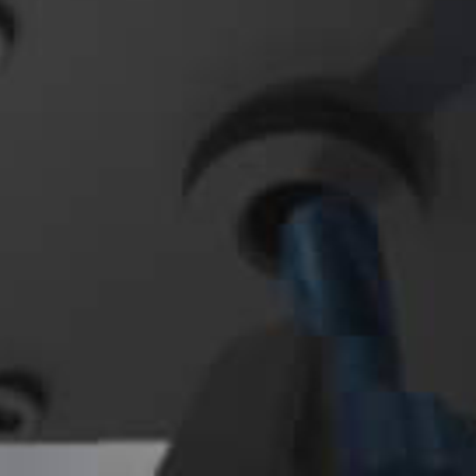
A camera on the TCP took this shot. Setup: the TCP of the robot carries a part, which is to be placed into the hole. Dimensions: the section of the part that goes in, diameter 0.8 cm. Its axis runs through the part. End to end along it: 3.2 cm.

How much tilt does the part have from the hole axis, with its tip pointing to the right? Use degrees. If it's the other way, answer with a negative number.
-4
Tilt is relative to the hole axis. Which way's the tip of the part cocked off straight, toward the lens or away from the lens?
Away
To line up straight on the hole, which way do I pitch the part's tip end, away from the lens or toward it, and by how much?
Toward the lens, 7°
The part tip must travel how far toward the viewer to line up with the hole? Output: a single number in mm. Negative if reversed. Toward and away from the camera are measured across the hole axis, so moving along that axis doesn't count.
-4.1
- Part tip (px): [330, 235]
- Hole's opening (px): [301, 231]
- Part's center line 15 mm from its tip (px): [350, 376]
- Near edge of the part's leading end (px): [329, 193]
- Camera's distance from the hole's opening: 15.3 cm
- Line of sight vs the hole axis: 45°
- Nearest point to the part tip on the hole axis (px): [301, 275]
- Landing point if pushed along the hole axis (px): [329, 192]
